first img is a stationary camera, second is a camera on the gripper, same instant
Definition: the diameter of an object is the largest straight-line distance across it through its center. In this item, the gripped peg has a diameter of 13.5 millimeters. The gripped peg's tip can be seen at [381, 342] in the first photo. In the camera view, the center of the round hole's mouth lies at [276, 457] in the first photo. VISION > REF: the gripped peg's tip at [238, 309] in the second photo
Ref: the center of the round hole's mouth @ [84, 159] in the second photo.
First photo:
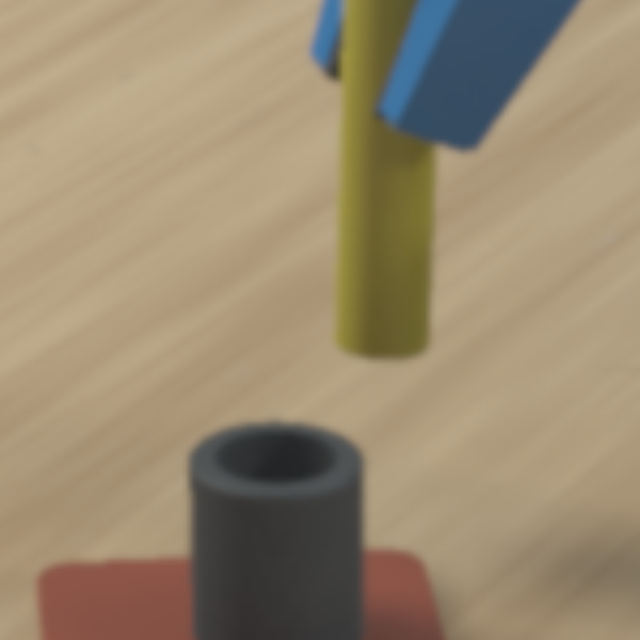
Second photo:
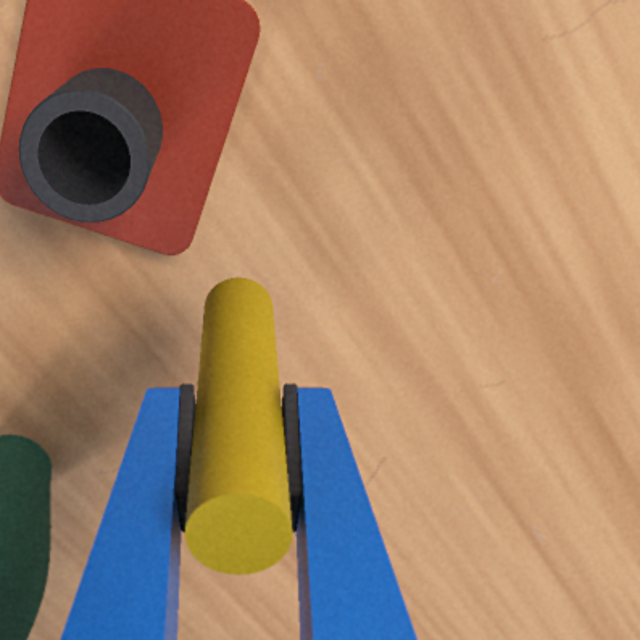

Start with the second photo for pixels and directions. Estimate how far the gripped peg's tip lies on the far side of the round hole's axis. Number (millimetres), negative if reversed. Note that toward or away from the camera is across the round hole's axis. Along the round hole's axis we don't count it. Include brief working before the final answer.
The second photo: tip at [238, 309], round hole at [84, 159]
The first photo: tip at [381, 342], round hole at [276, 457]
Let g be the gap along the axis, d the offset away from the second photo's camera, and s the offset to the right in the second photo
s ≈ 34.3 mm
In the second photo it looks 4.5 mm out along the axis: 0.29 g + 0.88 d - 0.38 s = 4.5
In the first photo it looks 16.4 mm out along the axis: 0.9 g + 0.06 d + 0.43 s = 16.4
Solving: g = 0.5 mm, d = 19.8 mm
=> 19.8
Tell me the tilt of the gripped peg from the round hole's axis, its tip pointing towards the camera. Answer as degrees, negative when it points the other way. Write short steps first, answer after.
Tip at [238, 309]
50 mm back along its center line: [238, 466]
If it were straight, that would be at [238, 455]
The difference has a component of 10.3 px farther from the camera
At about 6.01 px/mm, that's 10.3 / 6.01 = 1.7 mm
Its back end leans asin(1.7 / 50) = 2° that way, so its tip points closer to the camera
=> 2
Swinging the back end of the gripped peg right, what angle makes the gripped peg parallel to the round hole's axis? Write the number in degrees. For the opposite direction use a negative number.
-1
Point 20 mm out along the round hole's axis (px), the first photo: [274, 321]
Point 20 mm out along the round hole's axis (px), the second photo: [62, 190]
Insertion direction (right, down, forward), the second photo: [0.01, -0.50, 0.87]
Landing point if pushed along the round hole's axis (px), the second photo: [238, 308]
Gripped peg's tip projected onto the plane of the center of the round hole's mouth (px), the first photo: [381, 344]
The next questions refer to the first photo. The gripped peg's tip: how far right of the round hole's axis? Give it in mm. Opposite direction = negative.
14.4
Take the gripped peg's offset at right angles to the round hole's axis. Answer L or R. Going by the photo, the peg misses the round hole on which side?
R
